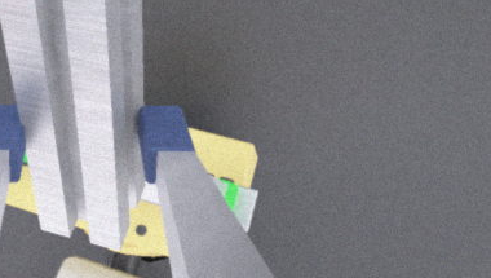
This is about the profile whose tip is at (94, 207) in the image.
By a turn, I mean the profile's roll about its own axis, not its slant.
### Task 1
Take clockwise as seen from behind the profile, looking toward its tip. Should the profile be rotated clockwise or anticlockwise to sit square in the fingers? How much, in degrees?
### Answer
20° anticlockwise
